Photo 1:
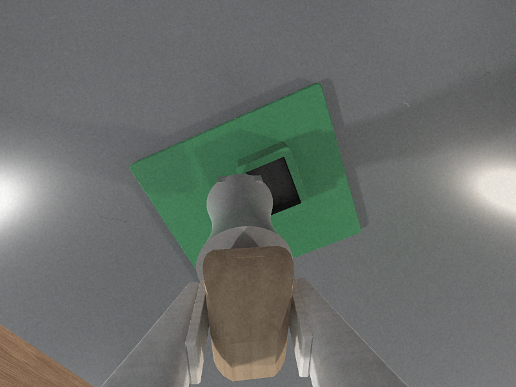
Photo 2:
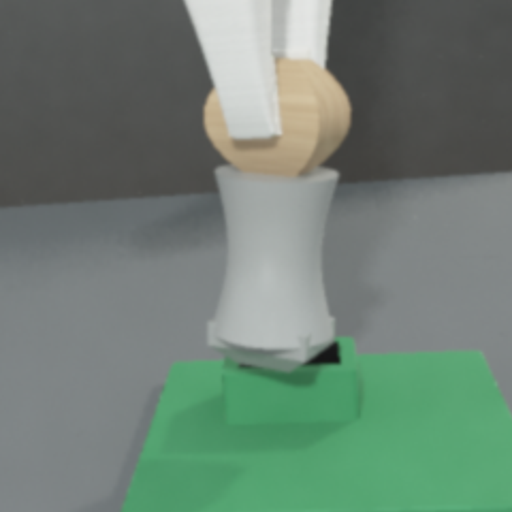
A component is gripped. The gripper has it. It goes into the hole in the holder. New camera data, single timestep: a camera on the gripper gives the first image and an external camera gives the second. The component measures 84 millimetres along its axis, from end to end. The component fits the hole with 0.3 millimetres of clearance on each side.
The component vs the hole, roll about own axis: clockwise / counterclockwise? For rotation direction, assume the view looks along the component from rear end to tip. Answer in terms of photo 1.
Clockwise
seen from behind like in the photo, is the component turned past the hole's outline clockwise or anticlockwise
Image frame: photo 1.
clockwise
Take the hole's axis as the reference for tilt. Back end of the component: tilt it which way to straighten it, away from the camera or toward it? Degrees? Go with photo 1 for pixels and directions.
Toward the camera, 5°
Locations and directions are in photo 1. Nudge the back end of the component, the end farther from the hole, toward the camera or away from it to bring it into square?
Toward the camera
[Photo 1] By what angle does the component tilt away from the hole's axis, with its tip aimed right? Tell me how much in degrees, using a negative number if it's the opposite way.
-1
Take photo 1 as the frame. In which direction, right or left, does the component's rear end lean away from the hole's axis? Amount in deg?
1° right
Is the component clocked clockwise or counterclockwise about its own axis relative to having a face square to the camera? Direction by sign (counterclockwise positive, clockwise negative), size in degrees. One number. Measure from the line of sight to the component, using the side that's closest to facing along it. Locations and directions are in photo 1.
-3
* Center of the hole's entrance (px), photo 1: [274, 188]
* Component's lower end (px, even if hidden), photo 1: [239, 197]
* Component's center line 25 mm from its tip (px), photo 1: [241, 222]
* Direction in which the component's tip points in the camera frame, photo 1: [-0.11, -0.45, 0.88]
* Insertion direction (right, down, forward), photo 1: [-0.08, -0.39, 0.92]
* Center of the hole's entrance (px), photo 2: [290, 354]
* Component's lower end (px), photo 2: [271, 361]
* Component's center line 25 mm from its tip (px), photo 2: [273, 273]
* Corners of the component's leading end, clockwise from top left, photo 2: [236, 362], [254, 351], [305, 360], [289, 372]
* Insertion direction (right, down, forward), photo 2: [0.06, 0.99, 0.09]
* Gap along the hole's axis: 0.43 cm
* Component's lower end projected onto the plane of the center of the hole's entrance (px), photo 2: [272, 376]
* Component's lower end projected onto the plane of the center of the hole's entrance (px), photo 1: [239, 194]
